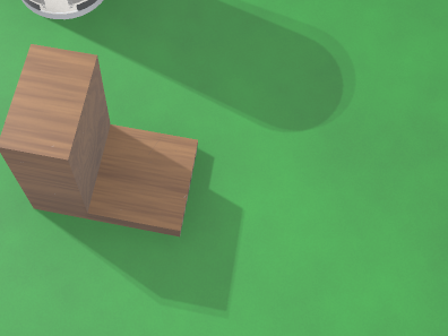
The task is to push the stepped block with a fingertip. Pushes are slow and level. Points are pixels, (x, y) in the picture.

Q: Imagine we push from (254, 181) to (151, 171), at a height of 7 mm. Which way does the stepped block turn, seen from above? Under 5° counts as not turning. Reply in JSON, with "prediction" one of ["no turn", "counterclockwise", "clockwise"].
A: {"prediction": "no turn"}
